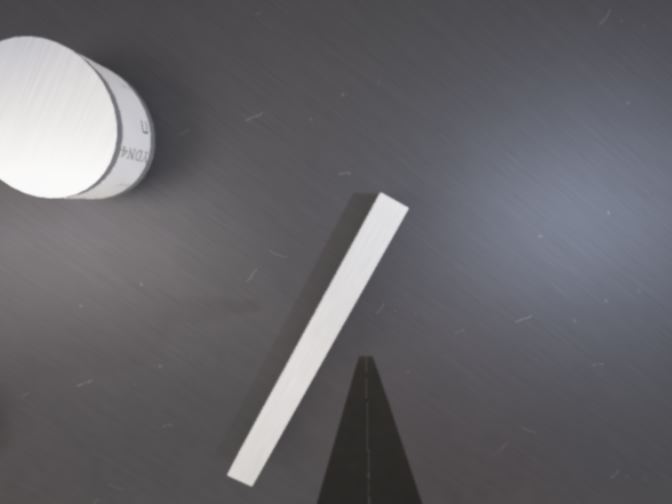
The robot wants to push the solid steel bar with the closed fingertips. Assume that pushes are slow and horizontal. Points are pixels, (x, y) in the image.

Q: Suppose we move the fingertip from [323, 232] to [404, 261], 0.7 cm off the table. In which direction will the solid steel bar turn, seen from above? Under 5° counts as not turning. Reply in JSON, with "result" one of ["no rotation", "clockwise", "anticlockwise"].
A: {"result": "clockwise"}

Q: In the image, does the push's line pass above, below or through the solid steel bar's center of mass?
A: Above it

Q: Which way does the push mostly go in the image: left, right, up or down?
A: right
